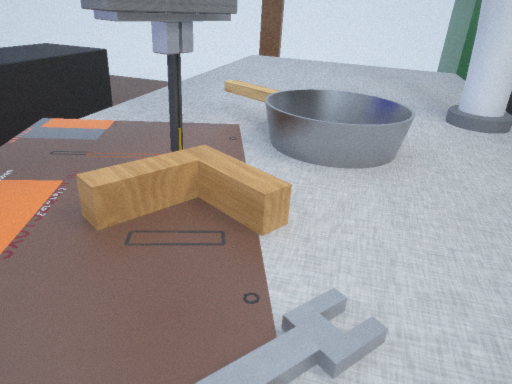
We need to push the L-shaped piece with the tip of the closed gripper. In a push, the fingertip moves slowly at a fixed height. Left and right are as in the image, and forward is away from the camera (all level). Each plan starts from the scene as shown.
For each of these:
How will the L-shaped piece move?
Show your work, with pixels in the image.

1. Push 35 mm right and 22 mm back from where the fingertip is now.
Center of mass: (191, 185)
Path: (177, 151) to (213, 162)
Looking along the push, its line passes 33 mm left of the center of mass.
Pushing on the left turns it clockwise.
Answer: It slides, and turns clockwise by about 20° (seen from above).

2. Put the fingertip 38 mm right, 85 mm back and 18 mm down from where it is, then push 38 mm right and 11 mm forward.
Center of mass: (191, 185)
Path: (209, 218) to (261, 213)
Looking along the push, its line passes 37 mm right of the center of mass.
Pushing on the right turns it counterclockwise.
Answer: It slides, and turns counterclockwise by about 10° (seen from above).
